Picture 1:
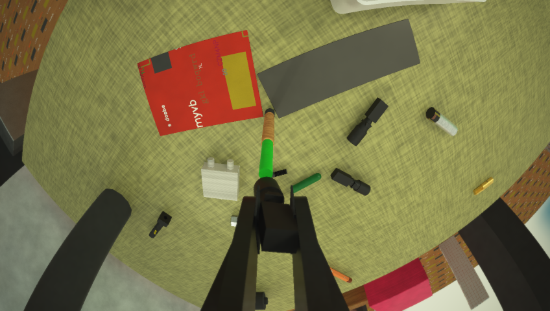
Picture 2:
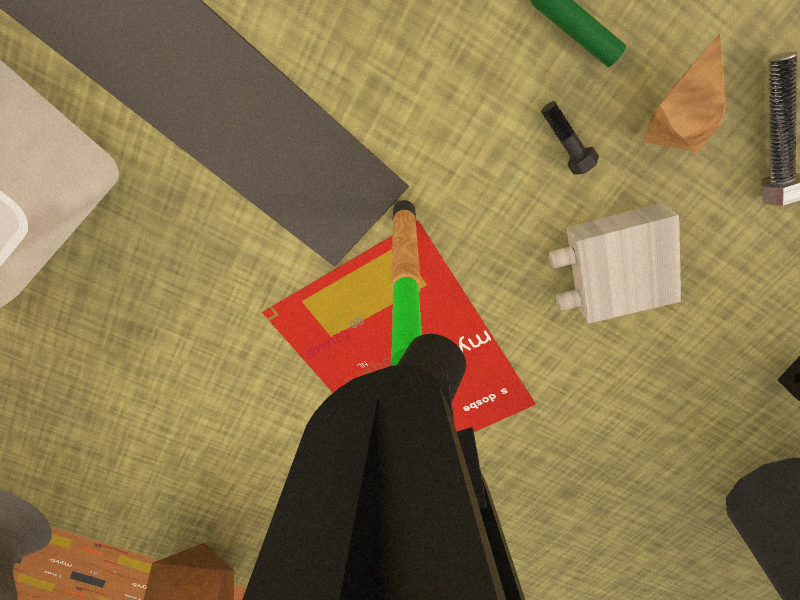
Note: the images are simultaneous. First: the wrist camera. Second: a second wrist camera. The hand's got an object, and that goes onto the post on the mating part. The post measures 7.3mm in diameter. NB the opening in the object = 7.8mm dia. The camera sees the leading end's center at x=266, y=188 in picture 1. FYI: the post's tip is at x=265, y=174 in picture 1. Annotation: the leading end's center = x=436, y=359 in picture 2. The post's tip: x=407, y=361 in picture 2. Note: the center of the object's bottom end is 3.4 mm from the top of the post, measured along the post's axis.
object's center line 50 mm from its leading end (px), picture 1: x=281, y=239
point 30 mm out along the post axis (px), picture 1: x=262, y=215
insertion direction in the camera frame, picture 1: [0.00, -0.49, 0.87]
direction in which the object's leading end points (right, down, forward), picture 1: [-0.13, -0.17, 0.98]
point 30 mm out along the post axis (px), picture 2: x=409, y=463
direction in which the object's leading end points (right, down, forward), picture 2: [0.36, -0.47, 0.81]
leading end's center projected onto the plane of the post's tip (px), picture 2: x=435, y=350
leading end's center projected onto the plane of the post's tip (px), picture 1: x=266, y=184
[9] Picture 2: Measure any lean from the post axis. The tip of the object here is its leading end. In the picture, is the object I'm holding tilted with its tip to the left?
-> No
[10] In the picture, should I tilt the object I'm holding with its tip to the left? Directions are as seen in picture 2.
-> Yes
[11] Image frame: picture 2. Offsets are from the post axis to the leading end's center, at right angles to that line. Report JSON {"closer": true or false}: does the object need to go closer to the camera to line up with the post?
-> {"closer": false}
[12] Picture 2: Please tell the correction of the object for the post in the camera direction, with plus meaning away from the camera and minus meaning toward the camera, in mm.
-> +2.5 mm
